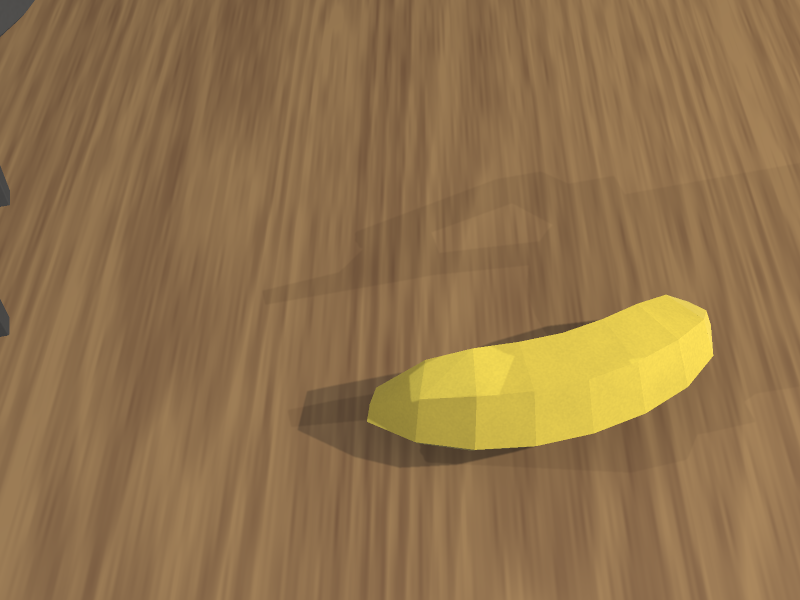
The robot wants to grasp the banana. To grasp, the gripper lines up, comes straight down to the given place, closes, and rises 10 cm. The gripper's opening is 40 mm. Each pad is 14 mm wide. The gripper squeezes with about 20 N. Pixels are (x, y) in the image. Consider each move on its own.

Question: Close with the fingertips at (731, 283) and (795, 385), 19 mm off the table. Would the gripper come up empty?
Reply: Yes

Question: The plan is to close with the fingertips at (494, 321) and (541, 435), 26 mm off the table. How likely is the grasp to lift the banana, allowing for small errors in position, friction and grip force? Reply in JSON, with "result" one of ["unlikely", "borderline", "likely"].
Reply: {"result": "borderline"}

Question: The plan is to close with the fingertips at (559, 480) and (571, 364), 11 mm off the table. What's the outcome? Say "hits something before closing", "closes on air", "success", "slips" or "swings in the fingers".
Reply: hits something before closing
